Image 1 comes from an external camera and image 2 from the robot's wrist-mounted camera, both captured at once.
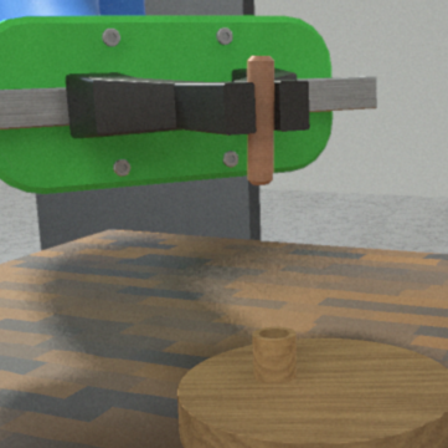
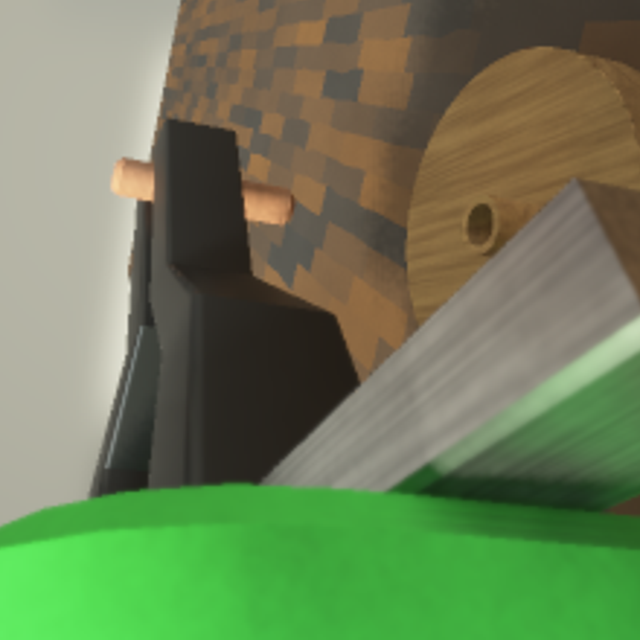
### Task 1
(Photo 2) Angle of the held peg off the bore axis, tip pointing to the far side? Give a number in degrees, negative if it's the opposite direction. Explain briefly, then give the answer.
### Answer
If it were straight, the held peg would be seen about 70° from end-on
It's seen about 72° from end-on
Its rear end leans 72 - 70 = 2° to the far side, so its tip points to the near side
=> -2

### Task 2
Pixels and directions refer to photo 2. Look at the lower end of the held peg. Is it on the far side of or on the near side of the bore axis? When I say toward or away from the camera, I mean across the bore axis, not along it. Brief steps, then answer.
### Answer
Photo 2: tip at (290, 207), bore at (479, 224)
Photo 1: tip at (260, 183), bore at (274, 333)
Let g be the gap along the axis, d the offset away from photo 2's camera, and s the offset downward in photo 2
s ≈ 2.8 mm
In photo 2 it looks 27.9 mm out along the axis: 0.83 g + 0.56 d - 0.01 s = 27.9
In photo 1 it looks -2.4 mm across the axis (right is positive): 0.96 d + 0.3 s = -2.4
Solving: g = 35.9 mm, d = -3.4 mm
=> Near side
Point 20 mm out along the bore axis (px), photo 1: (272, 252)
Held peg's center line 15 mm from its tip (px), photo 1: (260, 119)
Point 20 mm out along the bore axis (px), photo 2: (374, 205)
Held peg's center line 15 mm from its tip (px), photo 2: (200, 191)
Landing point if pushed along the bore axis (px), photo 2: (489, 242)
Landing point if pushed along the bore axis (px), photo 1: (264, 329)

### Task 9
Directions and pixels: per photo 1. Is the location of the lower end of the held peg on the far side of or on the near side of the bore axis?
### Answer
Far side

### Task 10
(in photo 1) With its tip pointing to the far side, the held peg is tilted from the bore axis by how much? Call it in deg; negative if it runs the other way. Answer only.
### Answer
1
